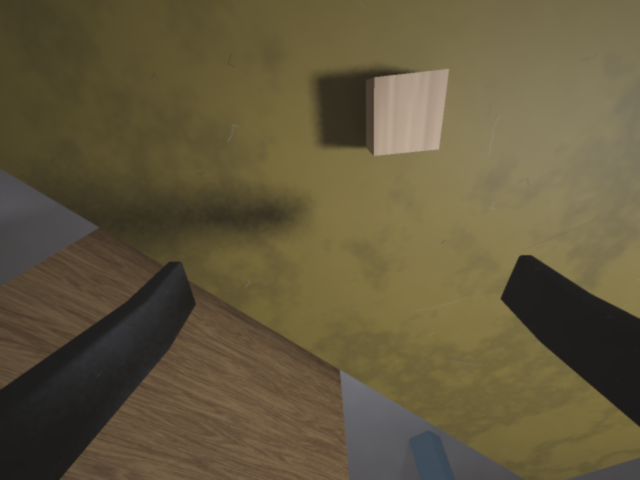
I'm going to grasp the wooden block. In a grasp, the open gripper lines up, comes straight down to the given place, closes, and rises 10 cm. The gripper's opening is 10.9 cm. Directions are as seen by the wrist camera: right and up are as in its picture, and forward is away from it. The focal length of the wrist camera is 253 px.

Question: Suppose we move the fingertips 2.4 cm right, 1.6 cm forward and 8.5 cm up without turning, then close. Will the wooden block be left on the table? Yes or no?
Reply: No

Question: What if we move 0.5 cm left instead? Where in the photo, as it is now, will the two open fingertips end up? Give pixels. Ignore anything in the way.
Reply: (174, 285) and (493, 279)

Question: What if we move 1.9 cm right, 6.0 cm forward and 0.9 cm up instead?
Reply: (275, 250) and (464, 246)

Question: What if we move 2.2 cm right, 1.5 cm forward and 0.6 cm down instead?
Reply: (263, 293) and (537, 288)
